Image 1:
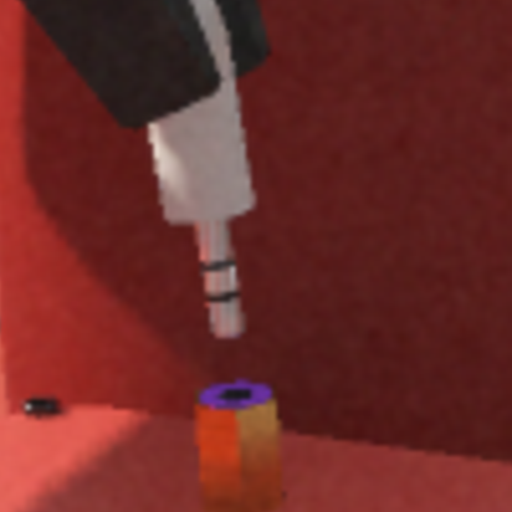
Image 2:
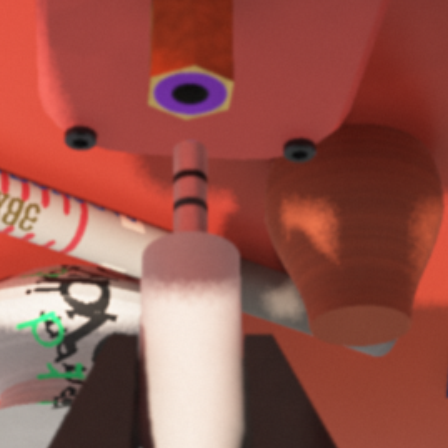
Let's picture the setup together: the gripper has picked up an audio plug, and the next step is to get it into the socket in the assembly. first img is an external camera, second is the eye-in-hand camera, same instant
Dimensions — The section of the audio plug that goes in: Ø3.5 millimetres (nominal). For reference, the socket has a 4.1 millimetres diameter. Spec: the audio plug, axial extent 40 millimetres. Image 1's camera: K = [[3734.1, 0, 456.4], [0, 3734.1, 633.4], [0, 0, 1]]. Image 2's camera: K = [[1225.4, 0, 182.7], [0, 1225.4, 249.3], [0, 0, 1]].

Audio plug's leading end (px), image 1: [229, 334]
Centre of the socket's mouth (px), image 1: [235, 395]
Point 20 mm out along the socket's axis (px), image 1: [223, 219]
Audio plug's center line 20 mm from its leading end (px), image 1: [200, 156]
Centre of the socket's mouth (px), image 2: [190, 93]
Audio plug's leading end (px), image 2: [190, 146]
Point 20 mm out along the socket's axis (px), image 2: [188, 259]
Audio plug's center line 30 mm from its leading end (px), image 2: [191, 405]
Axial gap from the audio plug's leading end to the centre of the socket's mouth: 7 mm
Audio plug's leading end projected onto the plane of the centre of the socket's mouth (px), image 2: [190, 92]
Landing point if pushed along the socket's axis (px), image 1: [233, 394]
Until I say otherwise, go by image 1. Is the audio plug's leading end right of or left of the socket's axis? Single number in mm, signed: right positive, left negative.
0
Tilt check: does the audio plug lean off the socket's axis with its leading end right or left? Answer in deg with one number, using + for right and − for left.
5.1
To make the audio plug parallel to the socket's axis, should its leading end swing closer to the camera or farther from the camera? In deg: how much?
Farther, 3.2°
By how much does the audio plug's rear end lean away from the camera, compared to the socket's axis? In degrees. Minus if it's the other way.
3.2
